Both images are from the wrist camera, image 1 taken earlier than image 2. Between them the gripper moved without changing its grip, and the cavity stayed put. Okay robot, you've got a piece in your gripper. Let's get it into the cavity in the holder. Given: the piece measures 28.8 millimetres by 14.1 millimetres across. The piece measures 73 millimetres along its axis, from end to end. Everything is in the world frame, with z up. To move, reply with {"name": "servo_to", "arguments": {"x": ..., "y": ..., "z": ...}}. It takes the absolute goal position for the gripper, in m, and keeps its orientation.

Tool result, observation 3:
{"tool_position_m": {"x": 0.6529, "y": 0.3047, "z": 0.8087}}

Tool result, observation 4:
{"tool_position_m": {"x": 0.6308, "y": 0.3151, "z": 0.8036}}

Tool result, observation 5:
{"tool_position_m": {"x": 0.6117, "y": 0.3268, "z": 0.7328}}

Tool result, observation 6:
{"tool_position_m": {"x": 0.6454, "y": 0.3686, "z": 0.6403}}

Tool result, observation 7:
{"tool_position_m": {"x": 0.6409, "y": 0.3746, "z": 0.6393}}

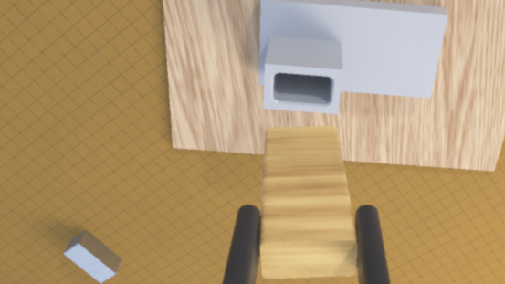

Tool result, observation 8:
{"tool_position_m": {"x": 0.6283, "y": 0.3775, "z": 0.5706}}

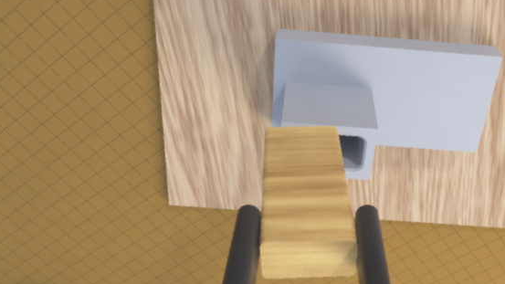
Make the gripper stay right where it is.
{"name": "servo_to", "arguments": {"x": 0.6283, "y": 0.3775, "z": 0.5706}}
